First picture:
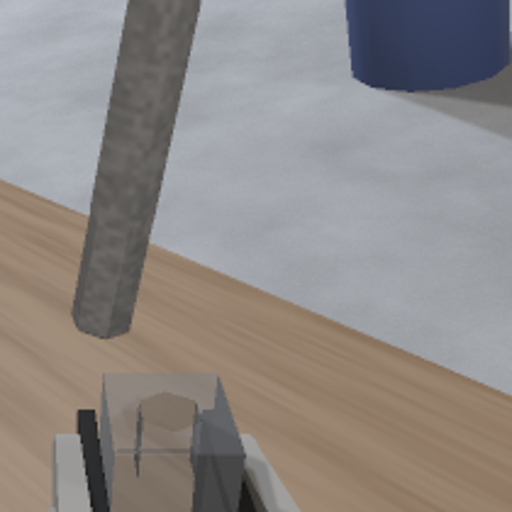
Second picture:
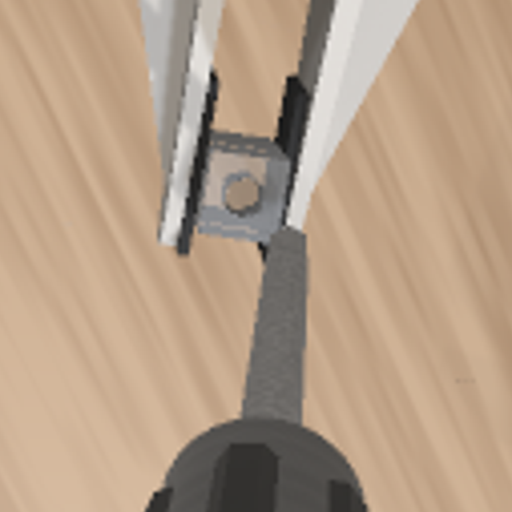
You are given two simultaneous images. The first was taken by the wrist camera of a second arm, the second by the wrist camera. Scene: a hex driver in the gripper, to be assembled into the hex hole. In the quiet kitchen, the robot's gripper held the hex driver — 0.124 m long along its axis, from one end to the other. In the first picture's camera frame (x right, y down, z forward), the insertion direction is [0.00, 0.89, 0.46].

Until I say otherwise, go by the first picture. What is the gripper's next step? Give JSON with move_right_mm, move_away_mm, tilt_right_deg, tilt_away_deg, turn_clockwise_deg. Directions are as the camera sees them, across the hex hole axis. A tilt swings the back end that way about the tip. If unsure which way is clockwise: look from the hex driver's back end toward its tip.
{"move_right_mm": 6.1, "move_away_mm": -3.0, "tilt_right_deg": -7, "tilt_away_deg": -4, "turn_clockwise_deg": 8}
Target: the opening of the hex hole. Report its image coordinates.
[169, 411]
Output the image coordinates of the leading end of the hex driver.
[99, 326]
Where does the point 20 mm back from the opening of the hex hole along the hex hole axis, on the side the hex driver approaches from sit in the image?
[191, 180]
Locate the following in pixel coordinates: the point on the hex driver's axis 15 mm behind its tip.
[134, 151]
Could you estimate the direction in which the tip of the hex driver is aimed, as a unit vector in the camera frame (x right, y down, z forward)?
[-0.14, 0.90, 0.42]
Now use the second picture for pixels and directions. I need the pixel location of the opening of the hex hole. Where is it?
[244, 198]
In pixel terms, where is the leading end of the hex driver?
[288, 244]
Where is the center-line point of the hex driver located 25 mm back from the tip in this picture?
[283, 296]
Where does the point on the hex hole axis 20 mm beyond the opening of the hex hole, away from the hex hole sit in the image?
[261, 228]
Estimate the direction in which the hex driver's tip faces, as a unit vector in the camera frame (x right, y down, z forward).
[0.21, -0.25, 0.95]
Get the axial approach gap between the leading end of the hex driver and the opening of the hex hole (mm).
5.6
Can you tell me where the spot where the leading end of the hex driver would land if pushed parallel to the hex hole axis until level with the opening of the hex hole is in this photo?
[283, 235]
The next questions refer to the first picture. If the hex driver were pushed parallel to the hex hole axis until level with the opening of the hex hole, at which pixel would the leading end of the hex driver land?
[96, 382]
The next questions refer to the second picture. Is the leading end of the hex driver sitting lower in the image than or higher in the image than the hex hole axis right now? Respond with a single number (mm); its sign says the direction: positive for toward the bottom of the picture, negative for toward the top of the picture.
4.7
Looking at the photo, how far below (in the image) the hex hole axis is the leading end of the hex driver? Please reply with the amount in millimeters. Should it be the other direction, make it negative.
4.7
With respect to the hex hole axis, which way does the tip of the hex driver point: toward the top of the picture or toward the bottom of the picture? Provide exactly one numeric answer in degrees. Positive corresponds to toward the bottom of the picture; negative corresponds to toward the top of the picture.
-1
